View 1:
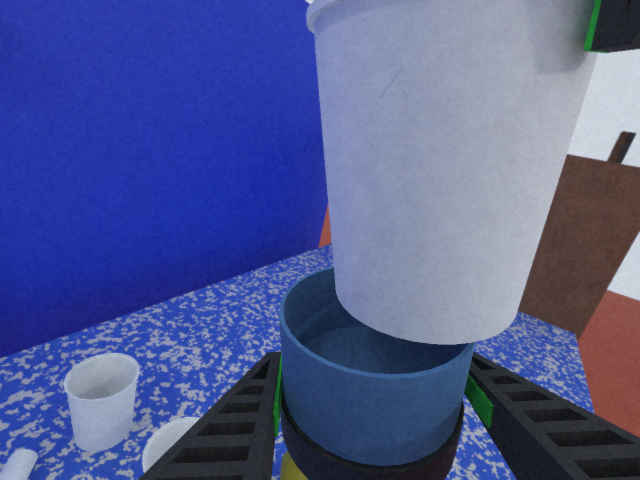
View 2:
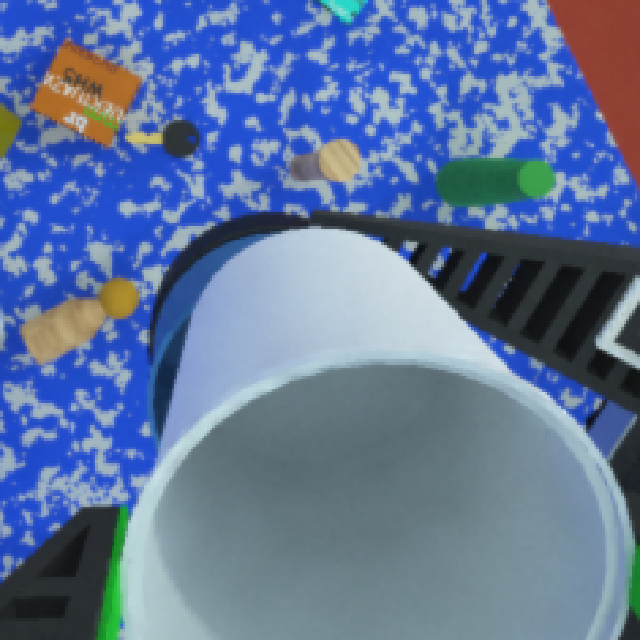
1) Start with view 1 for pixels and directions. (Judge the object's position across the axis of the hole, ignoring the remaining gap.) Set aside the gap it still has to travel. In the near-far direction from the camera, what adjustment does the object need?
Move it nearer the camera.
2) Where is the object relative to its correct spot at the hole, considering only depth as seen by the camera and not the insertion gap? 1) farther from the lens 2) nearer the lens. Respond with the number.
1
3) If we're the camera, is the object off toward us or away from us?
away from us
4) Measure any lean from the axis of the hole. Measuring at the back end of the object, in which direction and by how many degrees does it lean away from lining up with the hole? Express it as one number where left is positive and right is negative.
+2°
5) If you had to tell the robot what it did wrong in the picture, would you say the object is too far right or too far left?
I'd say it's too far right.
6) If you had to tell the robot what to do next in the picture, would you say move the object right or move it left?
I'd say move it left.
